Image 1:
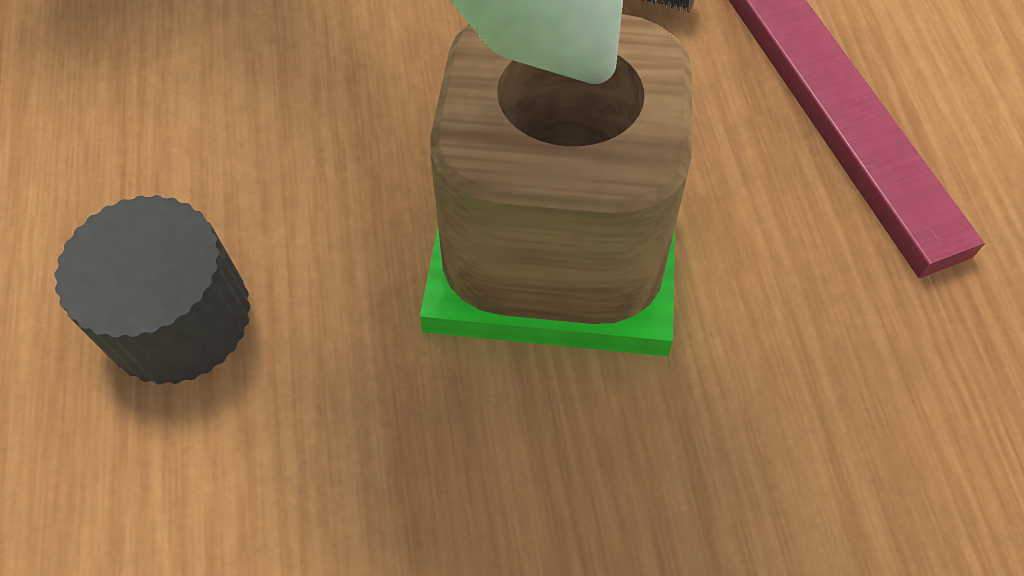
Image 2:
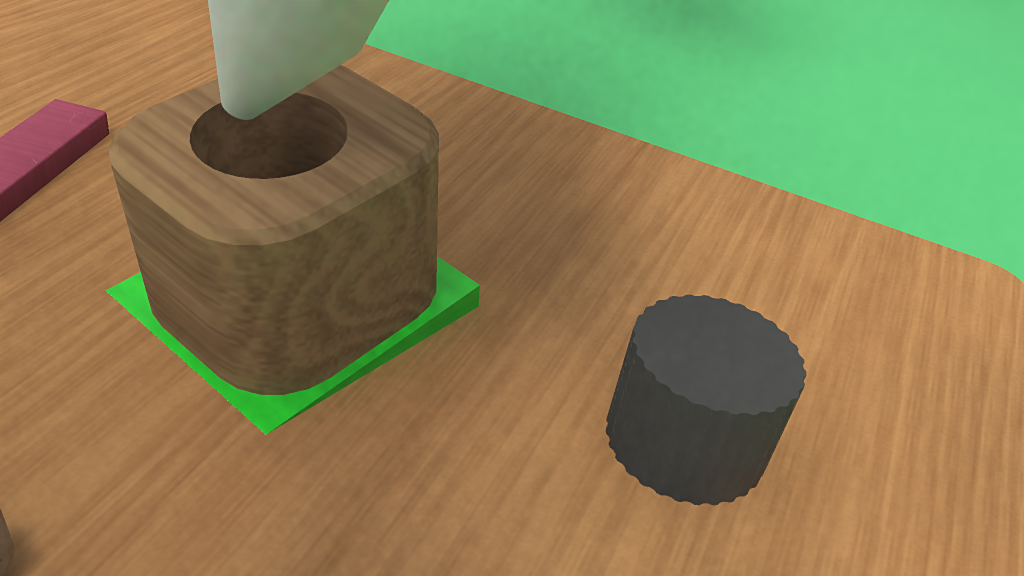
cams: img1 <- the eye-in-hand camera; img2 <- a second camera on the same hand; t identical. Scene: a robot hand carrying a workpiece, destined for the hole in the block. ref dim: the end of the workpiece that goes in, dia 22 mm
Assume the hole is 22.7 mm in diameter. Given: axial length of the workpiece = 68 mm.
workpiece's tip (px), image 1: (599, 68)
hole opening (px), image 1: (570, 91)
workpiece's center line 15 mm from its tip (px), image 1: (561, 10)
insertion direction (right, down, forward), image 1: [0.00, 0.56, 0.83]
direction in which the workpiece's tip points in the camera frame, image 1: [0.42, 0.33, 0.84]
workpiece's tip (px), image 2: (239, 105)
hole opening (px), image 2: (269, 132)
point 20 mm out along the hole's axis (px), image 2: (253, 5)
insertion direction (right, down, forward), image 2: [-0.07, 0.73, 0.68]
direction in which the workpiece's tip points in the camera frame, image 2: [-0.52, 0.56, 0.65]
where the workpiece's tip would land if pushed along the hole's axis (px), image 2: (242, 126)
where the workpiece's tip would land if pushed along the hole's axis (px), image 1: (597, 85)
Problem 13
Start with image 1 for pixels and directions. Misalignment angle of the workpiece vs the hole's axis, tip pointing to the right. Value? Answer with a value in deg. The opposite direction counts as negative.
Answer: 24
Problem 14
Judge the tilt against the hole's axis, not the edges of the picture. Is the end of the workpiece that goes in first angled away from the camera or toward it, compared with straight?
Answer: away
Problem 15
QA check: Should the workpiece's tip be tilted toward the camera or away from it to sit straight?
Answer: The tip should be tilted 15° toward the camera.
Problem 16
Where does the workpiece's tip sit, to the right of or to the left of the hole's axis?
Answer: right
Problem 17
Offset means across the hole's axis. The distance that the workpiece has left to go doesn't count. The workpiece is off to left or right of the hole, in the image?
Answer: Right
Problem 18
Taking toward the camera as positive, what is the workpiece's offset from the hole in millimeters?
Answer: -1.8 mm
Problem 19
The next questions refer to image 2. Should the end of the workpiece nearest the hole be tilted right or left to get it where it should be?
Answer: right
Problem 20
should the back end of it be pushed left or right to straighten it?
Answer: left
